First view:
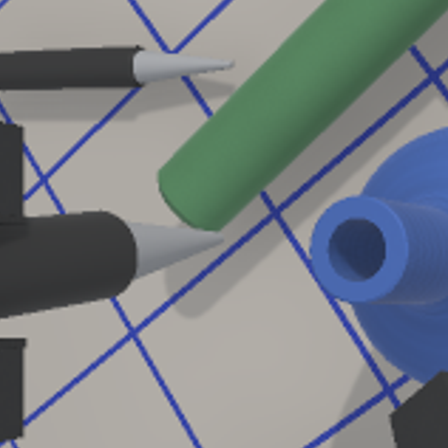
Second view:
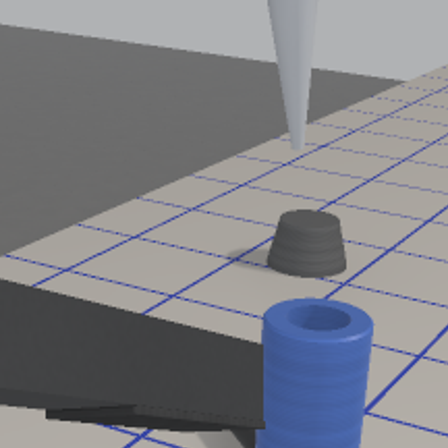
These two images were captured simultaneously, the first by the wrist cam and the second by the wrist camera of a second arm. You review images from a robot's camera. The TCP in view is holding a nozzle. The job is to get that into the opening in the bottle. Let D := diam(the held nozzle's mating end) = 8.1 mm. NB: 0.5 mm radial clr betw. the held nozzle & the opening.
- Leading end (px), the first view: (218, 238)
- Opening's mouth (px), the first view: (356, 249)
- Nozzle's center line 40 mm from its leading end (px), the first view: (23, 265)
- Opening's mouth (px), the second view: (318, 317)
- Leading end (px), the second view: (297, 148)
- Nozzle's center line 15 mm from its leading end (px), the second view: (293, 30)
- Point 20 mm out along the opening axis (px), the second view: (330, 171)
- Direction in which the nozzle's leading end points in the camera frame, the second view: [0.06, 0.82, 0.56]
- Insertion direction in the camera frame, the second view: [-0.04, 0.85, 0.53]
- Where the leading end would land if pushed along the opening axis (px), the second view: (288, 290)
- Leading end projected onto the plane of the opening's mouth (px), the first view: (289, 243)
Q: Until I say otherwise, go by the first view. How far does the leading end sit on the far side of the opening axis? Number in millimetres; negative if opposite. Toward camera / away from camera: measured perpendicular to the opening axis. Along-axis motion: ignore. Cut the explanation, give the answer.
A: 11
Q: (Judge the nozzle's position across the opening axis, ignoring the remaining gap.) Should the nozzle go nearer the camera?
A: Yes
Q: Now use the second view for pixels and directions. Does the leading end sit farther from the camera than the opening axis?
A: Yes
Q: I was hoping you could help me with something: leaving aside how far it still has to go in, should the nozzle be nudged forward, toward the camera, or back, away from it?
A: forward
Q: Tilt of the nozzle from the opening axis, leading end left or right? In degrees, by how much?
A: Right, 6°
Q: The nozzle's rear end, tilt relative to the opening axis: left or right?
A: Left
